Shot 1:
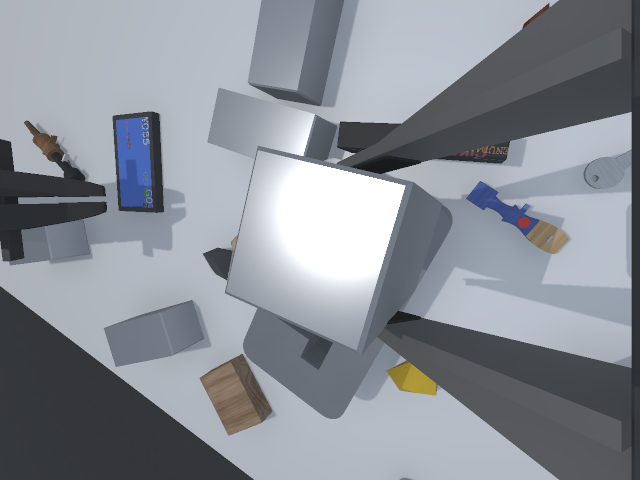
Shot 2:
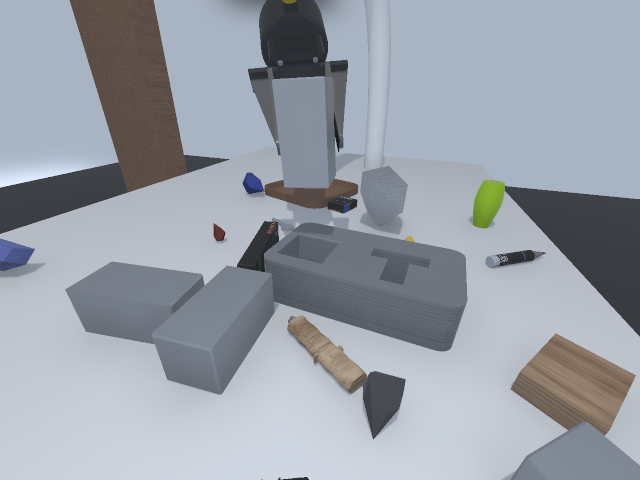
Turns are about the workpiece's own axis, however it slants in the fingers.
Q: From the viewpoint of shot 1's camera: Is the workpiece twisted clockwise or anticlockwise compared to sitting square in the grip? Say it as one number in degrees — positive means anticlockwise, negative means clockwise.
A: -17.1

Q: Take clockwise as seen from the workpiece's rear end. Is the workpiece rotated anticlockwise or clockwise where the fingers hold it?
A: Clockwise

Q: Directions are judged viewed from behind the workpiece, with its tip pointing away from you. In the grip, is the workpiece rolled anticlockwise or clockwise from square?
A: Clockwise

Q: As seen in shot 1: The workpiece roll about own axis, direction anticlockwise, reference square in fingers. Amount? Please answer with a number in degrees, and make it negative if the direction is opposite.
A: -17.1

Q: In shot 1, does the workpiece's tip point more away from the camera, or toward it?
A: Away
